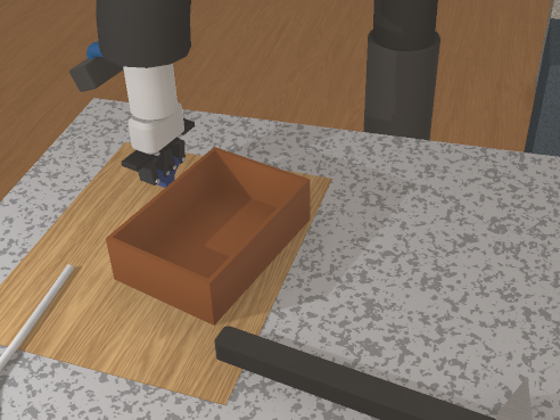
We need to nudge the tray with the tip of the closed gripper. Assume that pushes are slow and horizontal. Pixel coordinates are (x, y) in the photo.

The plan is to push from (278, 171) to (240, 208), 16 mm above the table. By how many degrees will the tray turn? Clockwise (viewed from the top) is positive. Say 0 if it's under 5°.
0
